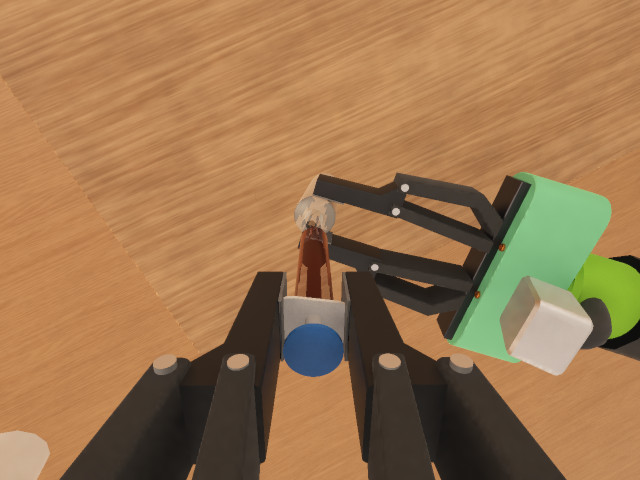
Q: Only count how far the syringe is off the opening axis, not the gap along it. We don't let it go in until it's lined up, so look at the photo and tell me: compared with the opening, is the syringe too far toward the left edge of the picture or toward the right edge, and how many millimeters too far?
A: Toward the right edge, 2.3 mm

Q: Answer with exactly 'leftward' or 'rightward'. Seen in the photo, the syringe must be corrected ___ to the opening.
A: leftward

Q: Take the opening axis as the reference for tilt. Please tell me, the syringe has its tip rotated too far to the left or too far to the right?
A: Too far to the left.

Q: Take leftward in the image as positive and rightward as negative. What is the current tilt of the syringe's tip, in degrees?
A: 6°

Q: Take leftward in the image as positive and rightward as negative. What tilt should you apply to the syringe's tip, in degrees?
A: -6°

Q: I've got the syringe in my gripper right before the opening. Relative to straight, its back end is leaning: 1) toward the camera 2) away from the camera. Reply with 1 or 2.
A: 1
